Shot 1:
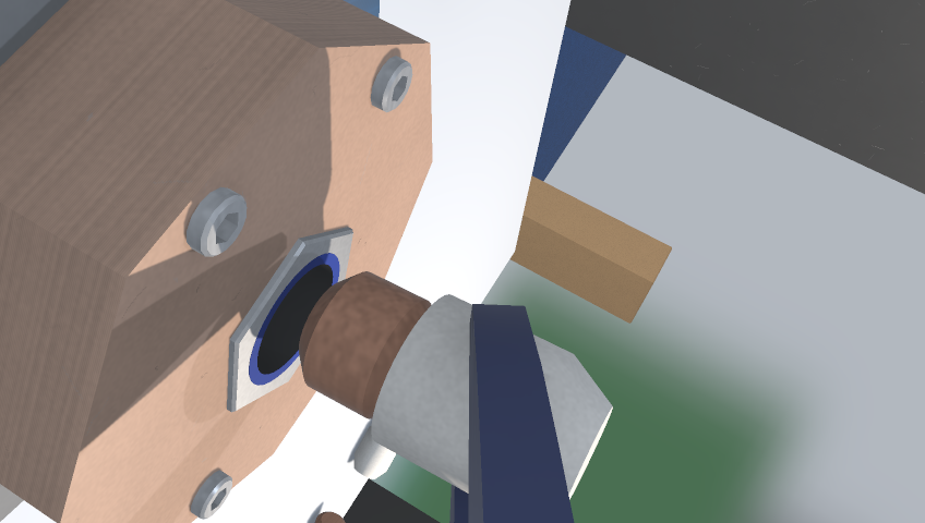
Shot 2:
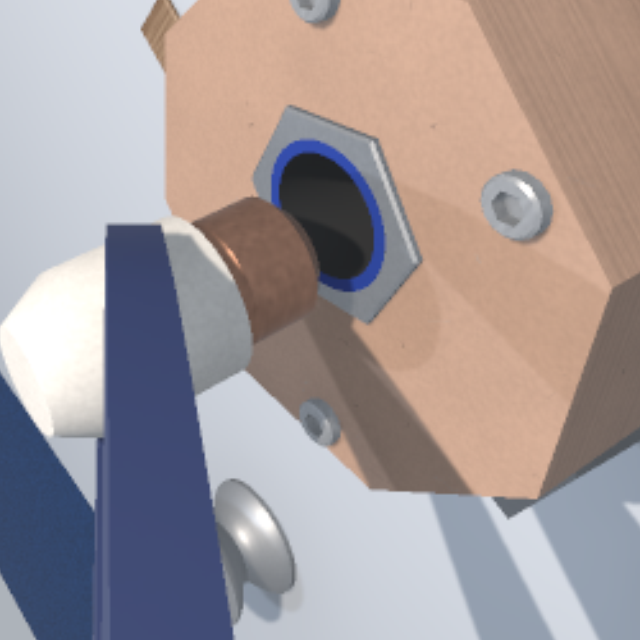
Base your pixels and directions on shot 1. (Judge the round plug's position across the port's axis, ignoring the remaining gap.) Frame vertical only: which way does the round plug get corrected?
Toward the bottom
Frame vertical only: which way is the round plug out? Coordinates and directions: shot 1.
Toward the top
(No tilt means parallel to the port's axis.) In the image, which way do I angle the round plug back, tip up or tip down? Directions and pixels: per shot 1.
Tip up
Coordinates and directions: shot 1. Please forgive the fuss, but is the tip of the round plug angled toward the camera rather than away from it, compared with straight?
No
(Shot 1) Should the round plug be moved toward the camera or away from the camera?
away from the camera
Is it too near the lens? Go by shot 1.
Yes
